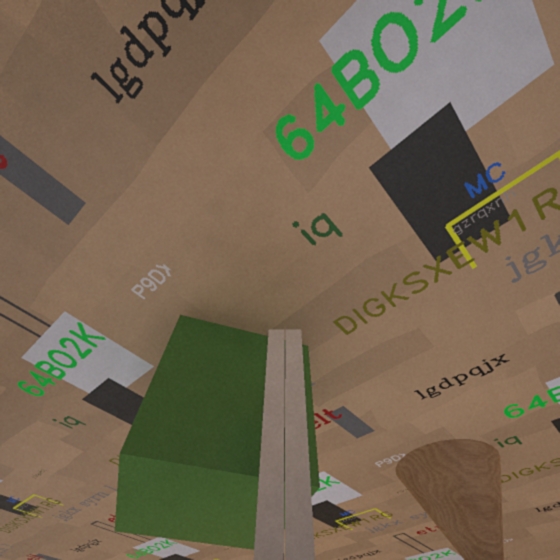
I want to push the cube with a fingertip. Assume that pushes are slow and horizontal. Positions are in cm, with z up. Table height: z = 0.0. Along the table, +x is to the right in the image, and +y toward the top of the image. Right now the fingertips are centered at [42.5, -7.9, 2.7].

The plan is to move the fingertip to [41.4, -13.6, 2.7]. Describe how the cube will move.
It slides, and turns clockwise by about 35° (seen from above).
